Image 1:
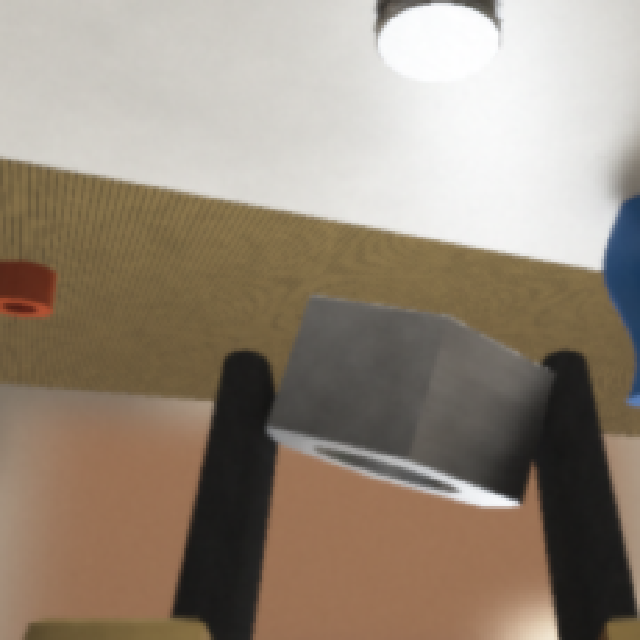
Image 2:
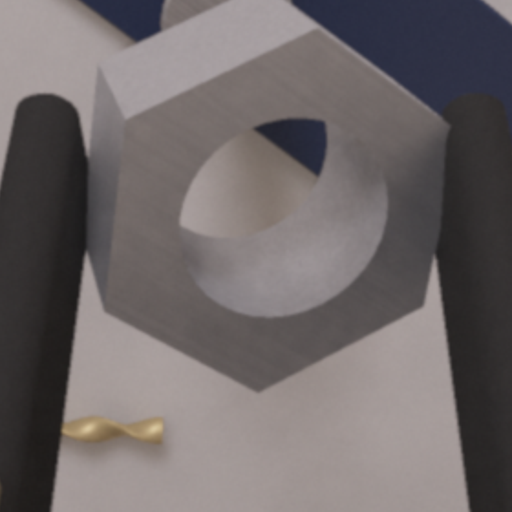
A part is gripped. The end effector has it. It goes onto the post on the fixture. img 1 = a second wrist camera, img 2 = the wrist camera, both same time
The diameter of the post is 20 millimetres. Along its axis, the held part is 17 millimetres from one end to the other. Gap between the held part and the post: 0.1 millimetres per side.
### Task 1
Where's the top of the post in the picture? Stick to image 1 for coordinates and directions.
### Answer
(438, 45)
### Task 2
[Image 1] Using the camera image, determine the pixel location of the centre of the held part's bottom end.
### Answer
(422, 348)
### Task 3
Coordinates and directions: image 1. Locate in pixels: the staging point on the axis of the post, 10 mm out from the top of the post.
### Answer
(439, 103)
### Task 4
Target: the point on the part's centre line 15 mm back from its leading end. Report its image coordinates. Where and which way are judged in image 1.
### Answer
(391, 455)
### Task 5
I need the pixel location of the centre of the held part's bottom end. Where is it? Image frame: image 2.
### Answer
(238, 152)
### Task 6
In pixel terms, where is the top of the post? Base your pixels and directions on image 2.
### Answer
(226, 23)
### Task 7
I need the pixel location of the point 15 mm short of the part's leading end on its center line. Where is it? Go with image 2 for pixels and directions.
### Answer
(279, 211)
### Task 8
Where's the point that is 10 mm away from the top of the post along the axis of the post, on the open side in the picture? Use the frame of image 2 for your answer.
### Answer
(224, 44)
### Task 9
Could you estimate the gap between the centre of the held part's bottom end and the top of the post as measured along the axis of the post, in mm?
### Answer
47.6 mm
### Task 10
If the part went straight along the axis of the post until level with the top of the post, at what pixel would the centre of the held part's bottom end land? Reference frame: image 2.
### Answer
(244, 24)
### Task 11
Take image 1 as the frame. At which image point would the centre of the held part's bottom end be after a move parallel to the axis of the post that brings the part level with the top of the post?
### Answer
(420, 44)
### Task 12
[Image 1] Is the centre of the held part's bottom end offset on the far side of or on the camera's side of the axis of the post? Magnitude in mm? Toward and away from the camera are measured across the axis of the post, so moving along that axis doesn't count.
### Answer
Camera's side, 0.2 mm
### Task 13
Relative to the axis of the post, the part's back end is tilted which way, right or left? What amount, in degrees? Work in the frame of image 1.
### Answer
Left, 16°
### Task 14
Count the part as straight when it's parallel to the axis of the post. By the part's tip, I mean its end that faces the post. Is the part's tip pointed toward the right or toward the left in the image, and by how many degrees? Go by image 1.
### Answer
Toward the right, 16°
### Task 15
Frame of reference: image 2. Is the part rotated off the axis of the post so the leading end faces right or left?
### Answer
Left
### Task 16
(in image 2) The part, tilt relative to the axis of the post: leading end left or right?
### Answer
Left
